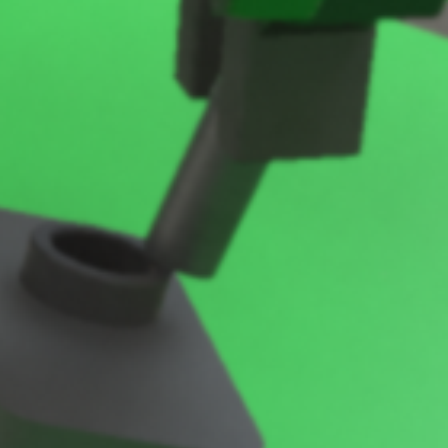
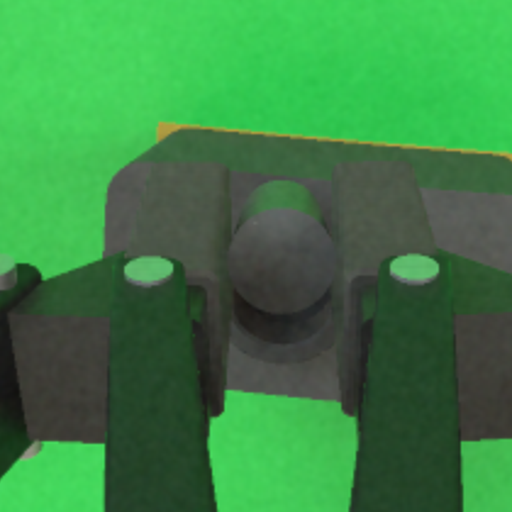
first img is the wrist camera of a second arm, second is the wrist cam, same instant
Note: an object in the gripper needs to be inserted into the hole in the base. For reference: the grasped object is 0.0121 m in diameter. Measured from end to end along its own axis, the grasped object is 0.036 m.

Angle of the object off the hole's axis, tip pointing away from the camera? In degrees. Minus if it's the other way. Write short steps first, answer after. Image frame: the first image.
Tip at (179, 257)
10 mm back along its center line: (206, 201)
If it were straight, that would be at (198, 197)
The difference has a component of 0.8 px towards the camera
At about 1.96 px/mm, that's 0.8 / 1.96 = 0.4 mm
Its tail end leans asin(0.4 / 10) = 2° that way, so its tip points away from the camera
Answer: 2

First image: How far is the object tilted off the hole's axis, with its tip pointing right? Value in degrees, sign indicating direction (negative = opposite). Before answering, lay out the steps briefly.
Tip at (179, 257)
10 mm back along its center line: (206, 201)
If it were straight, that would be at (198, 197)
The difference has a component of 8.5 px right
At about 6.79 px/mm, that's 8.5 / 6.79 = 1.3 mm
Its tail end leans asin(1.3 / 10) = 7° that way, so its tip points left
Answer: -7

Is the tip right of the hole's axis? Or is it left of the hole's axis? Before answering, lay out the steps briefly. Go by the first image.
Tip at (179, 257), hole at (101, 250)
Gap along the axis ≈ 1.0 mm
Pushed straight in, it lands at (177, 263)
Its miss has a component of 76.1 px right
Scale that way ≈ 6.69 px/mm
Offset = 76.1 / 6.69 = 11.4 mm
Answer: right

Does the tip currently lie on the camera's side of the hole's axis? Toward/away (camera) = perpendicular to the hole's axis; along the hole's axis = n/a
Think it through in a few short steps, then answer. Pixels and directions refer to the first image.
The first image: tip at (179, 257), hole at (101, 250)
The second image: tip at (281, 220), hole at (281, 297)
Let g be the gap along the axis, d the offset away from the first image's camera, and s the offset to the right in the first image
s ≈ 11.4 mm
In the first image it looks 2.3 mm out along the axis: 0.94 g + 0.34 d - 0.01 s = 2.3
In the second image it looks -3.1 mm across the axis (right is positive): -0.99 d + 0.12 s = -3.1
Solving: g = 0.9 mm, d = 4.5 mm
Answer: no
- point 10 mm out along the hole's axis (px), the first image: (120, 189)
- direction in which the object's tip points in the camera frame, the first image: [-0.35, 0.87, 0.35]
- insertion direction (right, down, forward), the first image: [-0.24, 0.92, 0.30]
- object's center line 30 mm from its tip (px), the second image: (281, 253)
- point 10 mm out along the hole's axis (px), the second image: (275, 318)
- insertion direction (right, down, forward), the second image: [0.09, -0.03, 1.00]
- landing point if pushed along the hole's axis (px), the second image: (282, 219)

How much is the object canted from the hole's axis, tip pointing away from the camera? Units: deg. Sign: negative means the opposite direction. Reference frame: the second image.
7
